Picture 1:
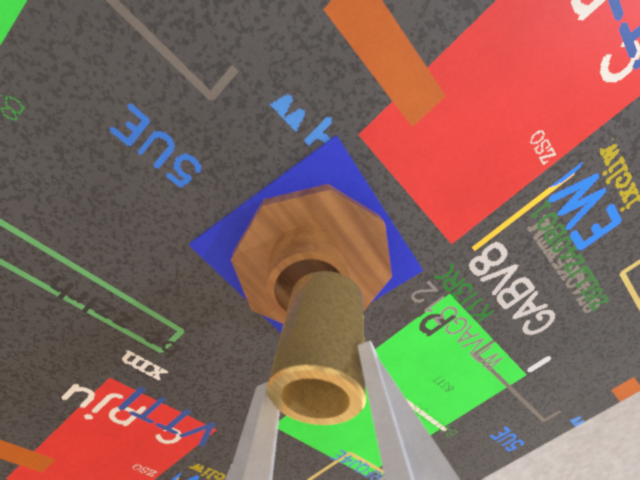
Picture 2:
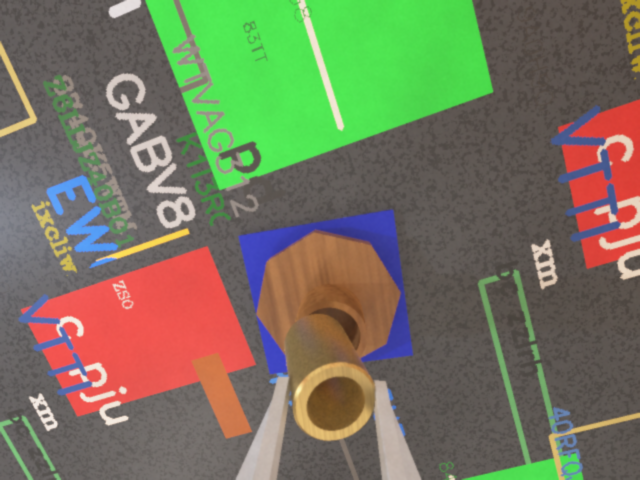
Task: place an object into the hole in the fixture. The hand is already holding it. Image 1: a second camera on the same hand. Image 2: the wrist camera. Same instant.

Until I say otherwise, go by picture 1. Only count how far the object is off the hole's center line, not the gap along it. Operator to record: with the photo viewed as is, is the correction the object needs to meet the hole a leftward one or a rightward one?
Leftward

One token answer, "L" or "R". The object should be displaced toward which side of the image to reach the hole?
L

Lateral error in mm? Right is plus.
7 mm

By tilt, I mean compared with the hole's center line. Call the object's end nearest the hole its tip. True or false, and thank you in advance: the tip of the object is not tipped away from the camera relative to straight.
True

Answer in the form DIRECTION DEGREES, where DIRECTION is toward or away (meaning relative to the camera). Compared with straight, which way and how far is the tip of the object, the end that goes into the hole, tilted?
toward 5

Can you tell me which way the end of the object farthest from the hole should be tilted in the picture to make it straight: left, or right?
Right

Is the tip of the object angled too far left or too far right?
Too far right

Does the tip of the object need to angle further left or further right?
Further left
